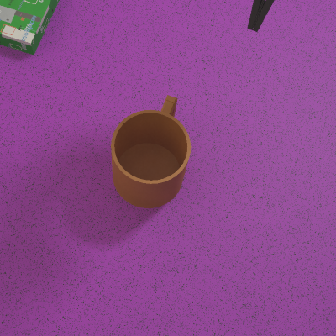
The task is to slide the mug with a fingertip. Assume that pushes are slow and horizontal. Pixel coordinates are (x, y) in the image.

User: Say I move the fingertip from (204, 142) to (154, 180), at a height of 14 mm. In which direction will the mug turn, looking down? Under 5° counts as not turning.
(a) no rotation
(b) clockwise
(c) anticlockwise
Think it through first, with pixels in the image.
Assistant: In the image, it goes mostly left.
The center of mass is at (150, 158). Projected to the push's height, it's at (150, 165).
The push's line passes below the center of mass.
Pushing left, below the center of mass, turns it clockwise.
Answer: b
